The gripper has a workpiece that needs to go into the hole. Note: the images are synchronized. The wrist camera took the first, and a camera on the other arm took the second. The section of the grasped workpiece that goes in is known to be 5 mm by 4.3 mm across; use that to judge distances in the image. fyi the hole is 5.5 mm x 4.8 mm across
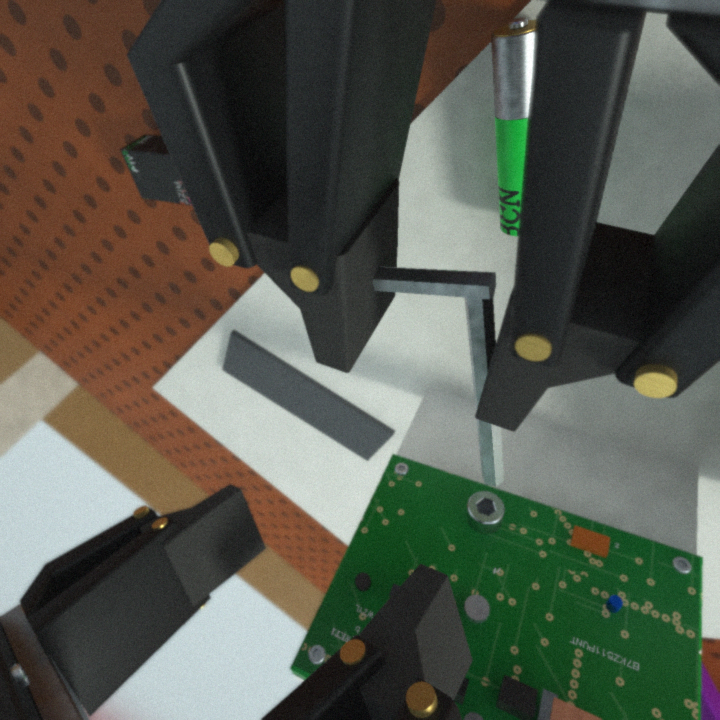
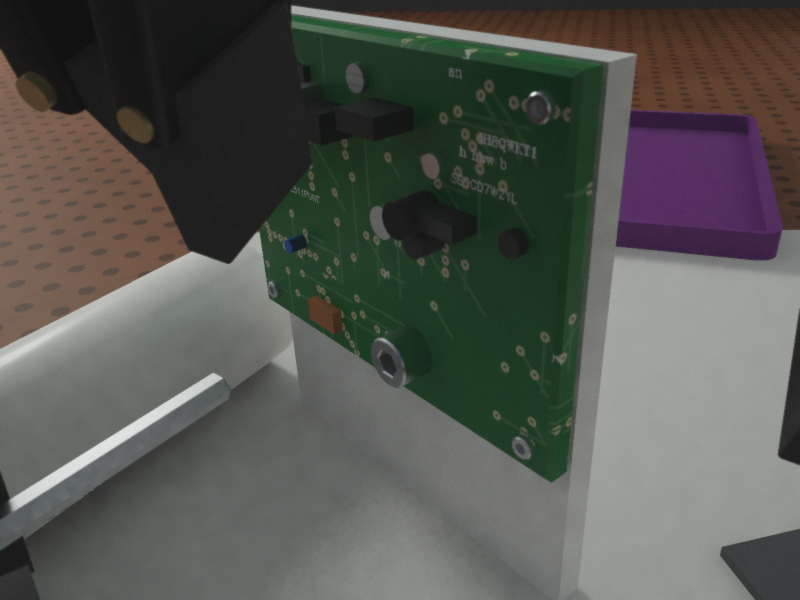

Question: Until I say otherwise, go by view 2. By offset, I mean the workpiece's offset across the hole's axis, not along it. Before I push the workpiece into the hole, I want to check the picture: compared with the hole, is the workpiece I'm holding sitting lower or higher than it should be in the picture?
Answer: higher

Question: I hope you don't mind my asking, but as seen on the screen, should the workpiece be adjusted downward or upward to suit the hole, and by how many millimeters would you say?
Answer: Downward, 9 mm

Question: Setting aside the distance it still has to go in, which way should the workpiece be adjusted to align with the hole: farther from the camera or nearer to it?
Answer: Farther

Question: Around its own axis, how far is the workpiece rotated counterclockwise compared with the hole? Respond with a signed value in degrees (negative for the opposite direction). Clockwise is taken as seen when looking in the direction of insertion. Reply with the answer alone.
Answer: 0.0

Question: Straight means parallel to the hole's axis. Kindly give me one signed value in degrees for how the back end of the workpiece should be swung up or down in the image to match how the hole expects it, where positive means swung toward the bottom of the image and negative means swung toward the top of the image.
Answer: -7.9°

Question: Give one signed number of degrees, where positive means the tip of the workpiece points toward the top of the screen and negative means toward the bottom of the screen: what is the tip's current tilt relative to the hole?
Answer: 7.9
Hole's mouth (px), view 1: x=486, y=506
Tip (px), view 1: x=493, y=478
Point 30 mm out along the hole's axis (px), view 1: x=496, y=448
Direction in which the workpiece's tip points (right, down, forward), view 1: [0.21, 0.76, 0.62]
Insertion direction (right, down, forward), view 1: [0.10, 0.69, 0.71]
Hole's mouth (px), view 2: x=386, y=363
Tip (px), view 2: x=222, y=385
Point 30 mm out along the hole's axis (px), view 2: x=251, y=432
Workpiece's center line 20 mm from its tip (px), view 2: x=113, y=455
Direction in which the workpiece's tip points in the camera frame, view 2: [0.65, -0.44, 0.62]
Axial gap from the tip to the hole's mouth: 33 mm
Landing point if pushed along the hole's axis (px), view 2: x=378, y=313
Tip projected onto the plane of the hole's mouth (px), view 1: x=481, y=540
